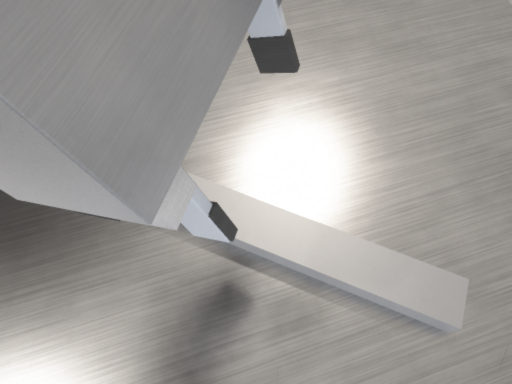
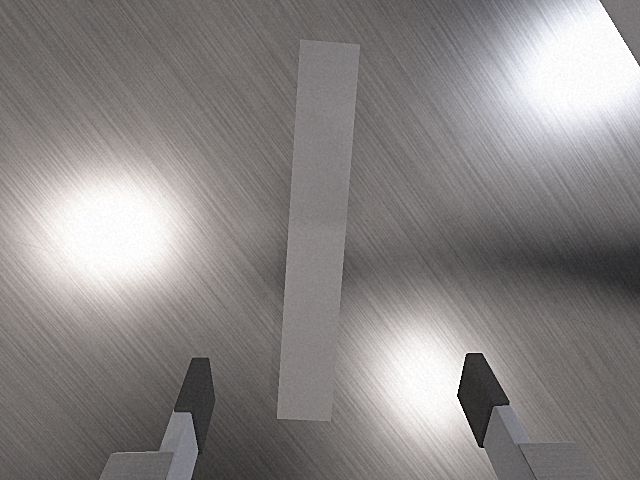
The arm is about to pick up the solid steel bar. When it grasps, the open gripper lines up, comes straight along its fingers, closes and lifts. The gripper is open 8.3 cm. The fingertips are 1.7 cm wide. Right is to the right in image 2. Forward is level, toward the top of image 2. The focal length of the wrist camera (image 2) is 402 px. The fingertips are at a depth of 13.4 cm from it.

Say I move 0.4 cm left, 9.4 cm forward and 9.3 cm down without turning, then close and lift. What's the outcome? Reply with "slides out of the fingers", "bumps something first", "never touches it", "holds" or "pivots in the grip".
never touches it

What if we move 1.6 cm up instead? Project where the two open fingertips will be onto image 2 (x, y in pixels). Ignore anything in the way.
(200, 404) and (480, 398)

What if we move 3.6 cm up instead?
(180, 446) and (517, 438)

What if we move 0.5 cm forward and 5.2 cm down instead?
(238, 317) and (418, 314)

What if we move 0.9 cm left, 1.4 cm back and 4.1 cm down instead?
(215, 367) and (405, 364)
